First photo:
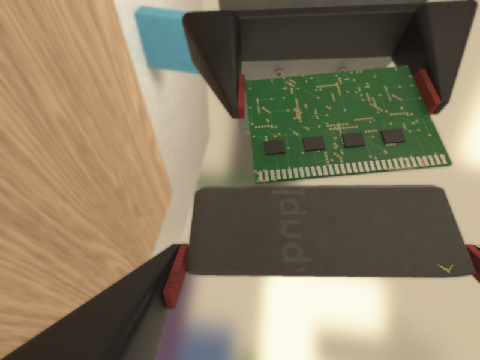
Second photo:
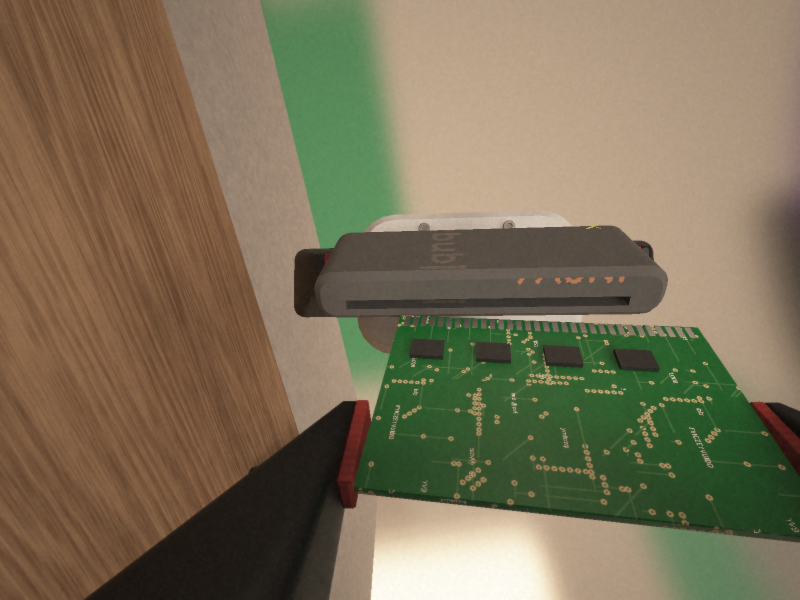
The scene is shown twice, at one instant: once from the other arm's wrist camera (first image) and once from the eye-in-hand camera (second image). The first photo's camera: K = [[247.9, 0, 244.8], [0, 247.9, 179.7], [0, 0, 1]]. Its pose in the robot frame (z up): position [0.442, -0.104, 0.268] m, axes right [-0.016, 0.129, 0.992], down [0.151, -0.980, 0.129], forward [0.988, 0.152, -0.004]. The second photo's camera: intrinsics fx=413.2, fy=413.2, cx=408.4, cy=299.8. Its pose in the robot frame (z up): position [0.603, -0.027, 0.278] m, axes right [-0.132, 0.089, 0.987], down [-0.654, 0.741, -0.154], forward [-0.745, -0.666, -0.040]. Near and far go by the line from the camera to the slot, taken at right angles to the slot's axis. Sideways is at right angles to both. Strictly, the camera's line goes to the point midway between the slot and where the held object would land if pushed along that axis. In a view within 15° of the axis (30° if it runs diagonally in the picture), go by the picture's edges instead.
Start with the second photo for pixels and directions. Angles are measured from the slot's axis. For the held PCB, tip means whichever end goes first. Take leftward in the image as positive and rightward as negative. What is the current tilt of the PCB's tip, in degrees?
-6°
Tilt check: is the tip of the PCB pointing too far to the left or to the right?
right
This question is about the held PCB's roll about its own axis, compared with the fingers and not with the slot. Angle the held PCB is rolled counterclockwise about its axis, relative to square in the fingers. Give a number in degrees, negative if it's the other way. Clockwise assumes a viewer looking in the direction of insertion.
0
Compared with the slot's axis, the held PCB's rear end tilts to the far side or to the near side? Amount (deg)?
far side, 2°
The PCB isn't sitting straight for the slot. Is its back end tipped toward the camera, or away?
Away
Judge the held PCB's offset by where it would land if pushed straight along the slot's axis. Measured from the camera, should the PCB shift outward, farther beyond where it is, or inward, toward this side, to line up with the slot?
Inward
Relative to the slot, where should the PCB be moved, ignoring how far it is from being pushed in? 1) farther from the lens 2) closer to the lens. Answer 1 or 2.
2
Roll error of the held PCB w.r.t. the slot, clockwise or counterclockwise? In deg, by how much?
0°
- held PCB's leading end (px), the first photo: x=353, y=174
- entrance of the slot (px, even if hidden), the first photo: x=313, y=189
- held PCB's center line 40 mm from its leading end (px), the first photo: x=327, y=84
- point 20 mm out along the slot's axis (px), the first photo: x=308, y=142
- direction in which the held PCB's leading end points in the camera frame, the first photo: [0.08, 0.91, -0.40]
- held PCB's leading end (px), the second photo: x=540, y=323
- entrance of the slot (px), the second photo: x=484, y=303
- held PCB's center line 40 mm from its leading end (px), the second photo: x=569, y=480
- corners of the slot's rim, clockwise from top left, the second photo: x=346, y=300, x=629, y=296, x=626, y=305, x=348, y=309
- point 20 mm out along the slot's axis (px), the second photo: x=493, y=354
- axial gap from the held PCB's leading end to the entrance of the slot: 3.9 mm
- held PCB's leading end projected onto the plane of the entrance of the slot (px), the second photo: x=537, y=314
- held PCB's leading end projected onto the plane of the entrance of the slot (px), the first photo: x=355, y=184
